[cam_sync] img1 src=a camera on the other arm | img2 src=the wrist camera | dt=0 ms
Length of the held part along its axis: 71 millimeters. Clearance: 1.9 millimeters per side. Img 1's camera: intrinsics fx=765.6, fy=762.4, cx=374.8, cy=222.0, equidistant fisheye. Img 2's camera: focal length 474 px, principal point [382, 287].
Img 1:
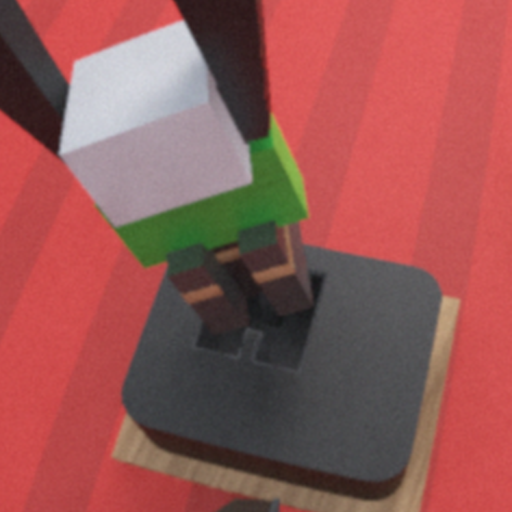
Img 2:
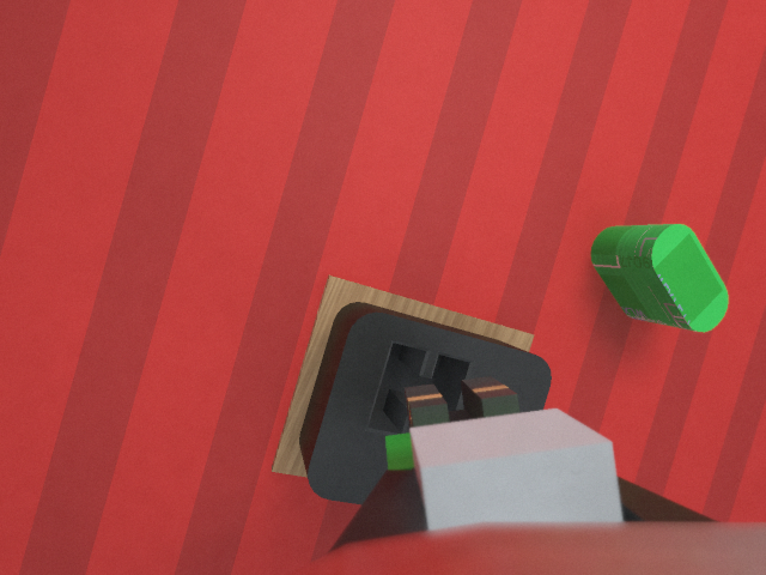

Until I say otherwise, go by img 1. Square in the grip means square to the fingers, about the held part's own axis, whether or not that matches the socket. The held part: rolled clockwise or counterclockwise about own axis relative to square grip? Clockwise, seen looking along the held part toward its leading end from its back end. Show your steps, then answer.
Across its leading end, its midline runs from [214, 293] to [305, 266]
Square in the fingers, that would run from [214, 288] to [306, 272]
So it's rolled about 8° counterclockwise
Answer: counterclockwise

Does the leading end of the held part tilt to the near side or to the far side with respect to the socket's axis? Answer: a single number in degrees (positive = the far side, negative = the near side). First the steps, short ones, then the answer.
Leading end at [259, 280]
50 mm back along its center line: [178, 151]
If it were straight, that would be at [235, 165]
The difference has a component of 30.9 px to the far side
At about 3.79 px/mm, that's 30.9 / 3.79 = 8.2 mm
Its back end leans asin(8.2 / 50) = 9° that way, so its leading end points to the near side
Answer: -9

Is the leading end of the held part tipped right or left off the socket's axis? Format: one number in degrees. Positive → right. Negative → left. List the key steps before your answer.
Leading end at [259, 280]
50 mm back along its center line: [178, 151]
If it were straight, that would be at [235, 165]
The difference has a component of 54.6 px left
At about 4.82 px/mm, that's 54.6 / 4.82 = 11.3 mm
Its back end leans asin(11.3 / 50) = 13° that way, so its leading end points right
Answer: 13

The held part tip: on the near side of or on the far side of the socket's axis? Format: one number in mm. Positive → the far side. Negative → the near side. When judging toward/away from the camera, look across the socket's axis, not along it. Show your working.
Img 1: leading end at [259, 280], socket at [260, 309]
Img 2: leading end at [452, 424], socket at [421, 395]
Let g be the gap along the axis, d the offset away from img 1's camera, and s the offset to the right in img 1
s ≈ 1.6 mm
In img 1 it looks 7.4 mm out along the axis: 0.44 g + 0.9 d - 0.01 s = 7.4
In img 2 it looks 12.8 mm out along the axis: 0.46 g - 0.72 d + 0.53 s = 12.8
Solving: g = 22.0 mm, d = -2.5 mm
Answer: -2.5

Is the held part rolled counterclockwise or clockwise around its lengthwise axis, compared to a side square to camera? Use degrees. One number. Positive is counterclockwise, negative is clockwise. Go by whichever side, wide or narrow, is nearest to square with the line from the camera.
-21

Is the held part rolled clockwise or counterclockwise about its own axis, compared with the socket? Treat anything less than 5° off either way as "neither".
counterclockwise

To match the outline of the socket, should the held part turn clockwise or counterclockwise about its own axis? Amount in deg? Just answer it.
clockwise, 24°

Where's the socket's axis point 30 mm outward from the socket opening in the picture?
[248, 258]

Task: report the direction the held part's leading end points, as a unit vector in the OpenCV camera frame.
[0.23, 0.60, 0.77]

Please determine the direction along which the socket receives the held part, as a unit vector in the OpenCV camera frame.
[-0.03, 0.53, 0.85]

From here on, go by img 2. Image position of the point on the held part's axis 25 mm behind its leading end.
[469, 451]

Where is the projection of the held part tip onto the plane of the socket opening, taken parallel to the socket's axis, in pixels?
[426, 401]

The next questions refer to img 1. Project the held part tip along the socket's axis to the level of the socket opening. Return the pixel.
[267, 316]
